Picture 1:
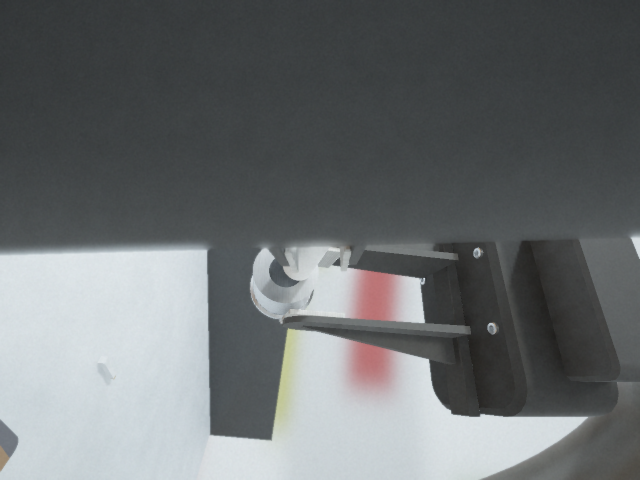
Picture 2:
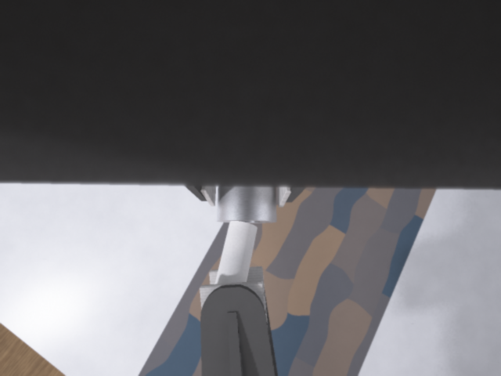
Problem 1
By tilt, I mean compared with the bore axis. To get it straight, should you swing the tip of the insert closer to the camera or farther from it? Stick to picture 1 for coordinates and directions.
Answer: farther
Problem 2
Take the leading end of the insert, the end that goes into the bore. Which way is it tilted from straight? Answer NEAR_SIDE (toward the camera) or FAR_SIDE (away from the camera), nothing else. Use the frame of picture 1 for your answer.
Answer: NEAR_SIDE
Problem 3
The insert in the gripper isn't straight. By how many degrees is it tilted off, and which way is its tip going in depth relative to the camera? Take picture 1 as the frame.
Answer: 13.1°, tip toward the camera
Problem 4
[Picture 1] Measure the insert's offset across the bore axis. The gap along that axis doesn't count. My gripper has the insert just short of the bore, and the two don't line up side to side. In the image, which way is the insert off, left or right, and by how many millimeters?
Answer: Right, 3.8 mm
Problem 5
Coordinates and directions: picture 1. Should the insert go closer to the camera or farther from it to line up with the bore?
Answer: Closer
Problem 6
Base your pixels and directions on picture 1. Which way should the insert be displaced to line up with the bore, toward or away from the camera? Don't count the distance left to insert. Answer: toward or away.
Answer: toward
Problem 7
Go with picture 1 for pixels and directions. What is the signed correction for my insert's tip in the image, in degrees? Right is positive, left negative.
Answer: 8.6°
